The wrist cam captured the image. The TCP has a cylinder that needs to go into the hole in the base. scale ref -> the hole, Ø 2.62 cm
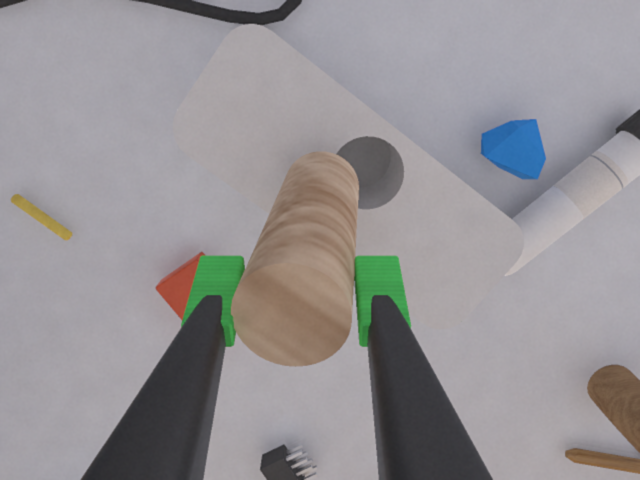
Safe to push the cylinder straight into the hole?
No. Tilt the cylinder's tail end 5° right and 8° up in the image, pivoting on its tip. Shift the cylinder 16.2 mm right and 3.2 mm up in the image. Then guide it straight in.
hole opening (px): (367, 173)
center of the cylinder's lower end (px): (321, 187)
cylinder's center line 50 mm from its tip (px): (306, 252)
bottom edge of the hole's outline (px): (366, 209)
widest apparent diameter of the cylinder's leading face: 74 px
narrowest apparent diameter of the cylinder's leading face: 70 px
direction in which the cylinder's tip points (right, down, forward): [0.08, -0.42, 0.90]
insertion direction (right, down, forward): [0.00, -0.29, 0.96]
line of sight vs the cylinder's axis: 20°
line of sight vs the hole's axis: 11°
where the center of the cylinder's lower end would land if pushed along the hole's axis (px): (321, 182)
